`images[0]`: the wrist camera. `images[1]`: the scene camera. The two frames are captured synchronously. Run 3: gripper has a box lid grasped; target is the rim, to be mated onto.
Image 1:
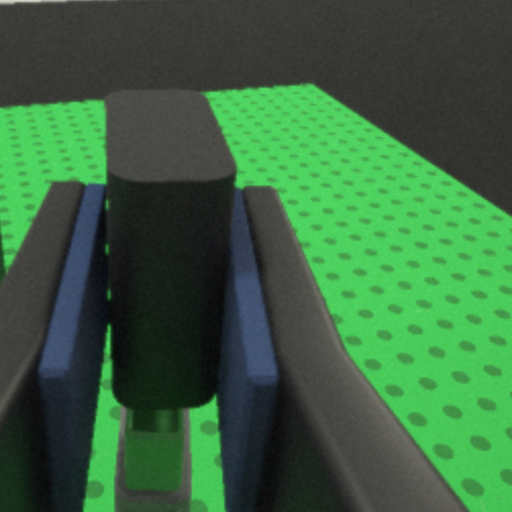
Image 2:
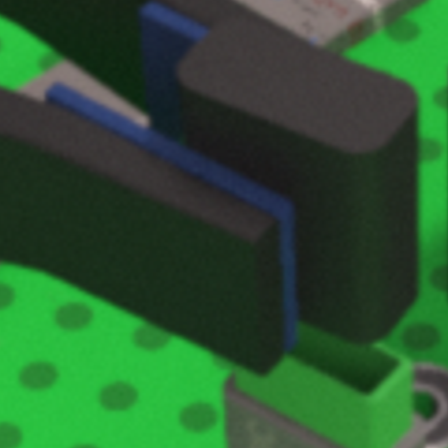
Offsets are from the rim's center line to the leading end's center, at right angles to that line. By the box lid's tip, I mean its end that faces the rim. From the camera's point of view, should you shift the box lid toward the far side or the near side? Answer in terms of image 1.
The far side
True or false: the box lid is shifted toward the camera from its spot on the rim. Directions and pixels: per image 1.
True
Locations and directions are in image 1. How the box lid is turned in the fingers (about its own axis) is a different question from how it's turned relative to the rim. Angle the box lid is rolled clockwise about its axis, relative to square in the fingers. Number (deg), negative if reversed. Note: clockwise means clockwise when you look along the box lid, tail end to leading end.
-6
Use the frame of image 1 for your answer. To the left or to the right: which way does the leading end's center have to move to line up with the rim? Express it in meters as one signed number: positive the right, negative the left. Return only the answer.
0.000
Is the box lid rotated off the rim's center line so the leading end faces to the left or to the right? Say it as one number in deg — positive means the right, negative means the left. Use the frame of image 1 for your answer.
0
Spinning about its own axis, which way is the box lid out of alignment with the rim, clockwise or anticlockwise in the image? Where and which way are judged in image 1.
It's out anticlockwise.
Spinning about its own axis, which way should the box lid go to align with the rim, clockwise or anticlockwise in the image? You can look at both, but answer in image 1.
It should go clockwise.
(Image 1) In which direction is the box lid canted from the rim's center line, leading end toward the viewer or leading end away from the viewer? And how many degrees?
0 deg
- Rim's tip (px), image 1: (156, 381)
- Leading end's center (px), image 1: (157, 338)
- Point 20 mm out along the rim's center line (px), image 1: (158, 264)
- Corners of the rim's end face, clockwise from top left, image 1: (132, 332), (182, 334), (184, 440), (124, 438)
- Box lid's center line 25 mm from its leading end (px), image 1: (162, 165)
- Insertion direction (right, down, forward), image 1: [-0.01, 0.86, 0.51]
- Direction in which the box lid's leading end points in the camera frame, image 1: [-0.01, 0.86, 0.51]
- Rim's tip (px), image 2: (321, 344)
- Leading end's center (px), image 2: (304, 277)
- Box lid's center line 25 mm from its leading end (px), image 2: (298, 115)
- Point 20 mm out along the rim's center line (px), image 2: (317, 218)
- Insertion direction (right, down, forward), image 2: [-0.02, 0.79, 0.61]
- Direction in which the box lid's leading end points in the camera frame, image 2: [-0.02, 0.79, 0.61]
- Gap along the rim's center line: 0.010 m
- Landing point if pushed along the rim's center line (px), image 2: (306, 337)
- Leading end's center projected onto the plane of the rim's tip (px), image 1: (156, 391)
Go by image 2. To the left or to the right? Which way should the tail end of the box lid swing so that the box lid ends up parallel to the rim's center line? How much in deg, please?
0 deg
